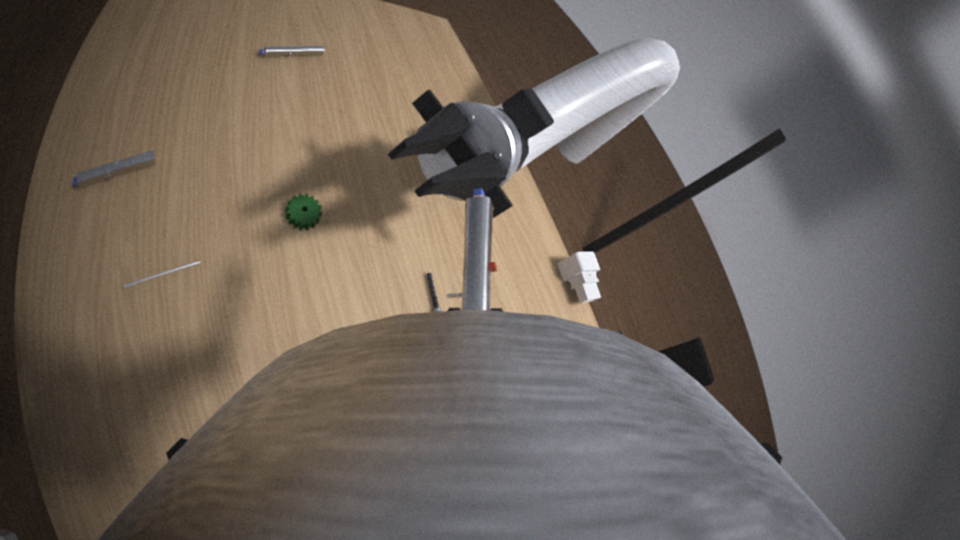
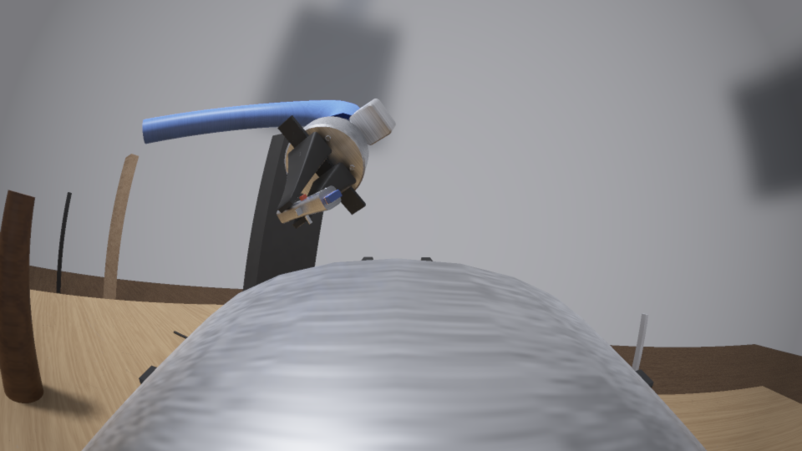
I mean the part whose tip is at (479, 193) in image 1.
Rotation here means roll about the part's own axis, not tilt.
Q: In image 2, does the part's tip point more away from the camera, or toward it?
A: Toward
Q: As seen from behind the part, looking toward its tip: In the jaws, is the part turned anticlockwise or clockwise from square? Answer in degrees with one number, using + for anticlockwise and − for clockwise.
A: 14
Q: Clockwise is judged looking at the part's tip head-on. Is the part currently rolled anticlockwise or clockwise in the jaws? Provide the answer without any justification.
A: Clockwise
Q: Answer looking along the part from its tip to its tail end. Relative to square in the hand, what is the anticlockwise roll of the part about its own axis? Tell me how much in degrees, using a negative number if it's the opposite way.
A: -14
